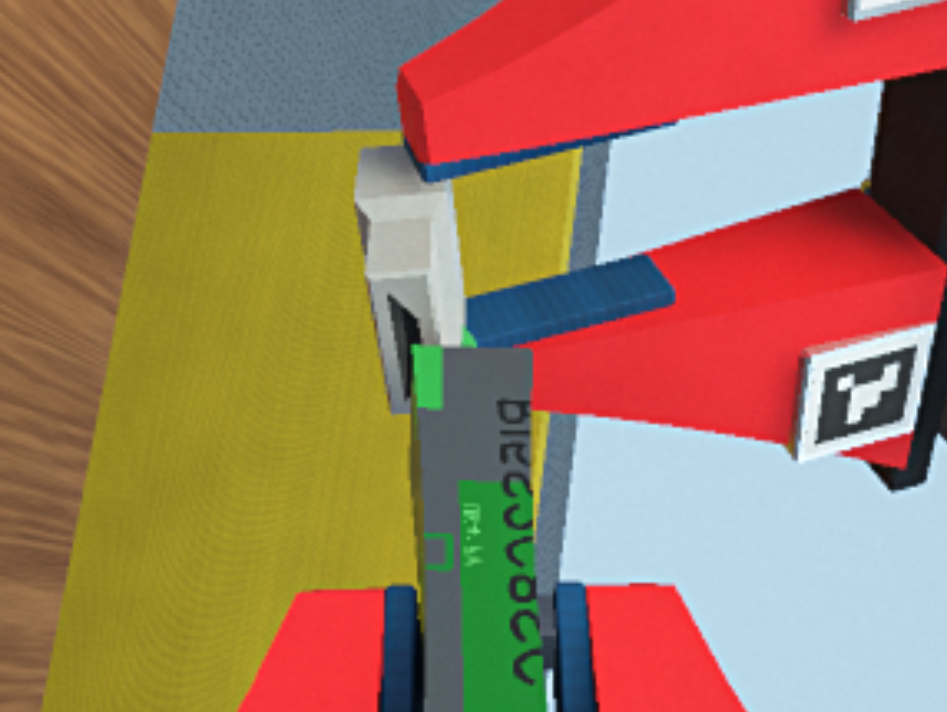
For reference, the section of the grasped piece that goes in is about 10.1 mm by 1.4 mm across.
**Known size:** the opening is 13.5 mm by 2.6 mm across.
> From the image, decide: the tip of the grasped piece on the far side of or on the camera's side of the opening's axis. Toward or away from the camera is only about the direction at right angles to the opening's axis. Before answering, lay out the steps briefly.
Tip at (466, 359), opening at (409, 348)
Gap along the axis ≈ 0.7 mm
Pushed straight in, it lands at (466, 354)
Its miss has a component of 5.0 px away from the camera
Scale that way ≈ 8.28 px/mm
Offset = 5.0 / 8.28 = 0.6 mm
=> Far side
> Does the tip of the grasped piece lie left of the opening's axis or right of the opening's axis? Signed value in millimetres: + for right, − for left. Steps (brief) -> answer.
Tip at (466, 359), opening at (409, 348)
Gap along the axis ≈ 0.7 mm
Pushed straight in, it lands at (466, 354)
Its miss has a component of 56.9 px right
Scale that way ≈ 10.33 px/mm
Offset = 56.9 / 10.33 = 5.5 mm
=> 5.5
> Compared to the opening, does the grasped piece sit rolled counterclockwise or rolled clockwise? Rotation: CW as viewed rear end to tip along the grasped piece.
Clockwise
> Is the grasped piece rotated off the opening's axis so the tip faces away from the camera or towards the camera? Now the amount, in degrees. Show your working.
If it were straight, the grasped piece would be seen about 38° from end-on
It's seen about 35° from end-on
Its rear end leans 38 - 35 = 3° towards the camera, so its tip points away from the camera
=> Away, 3°
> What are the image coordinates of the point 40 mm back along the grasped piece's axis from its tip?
(478, 687)
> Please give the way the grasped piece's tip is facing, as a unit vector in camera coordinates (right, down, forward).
[-0.01, -0.64, 0.77]
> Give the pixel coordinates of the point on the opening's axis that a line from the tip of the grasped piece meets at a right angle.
(409, 353)
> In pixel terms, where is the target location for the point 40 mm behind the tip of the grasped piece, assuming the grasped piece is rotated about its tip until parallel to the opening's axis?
(470, 704)
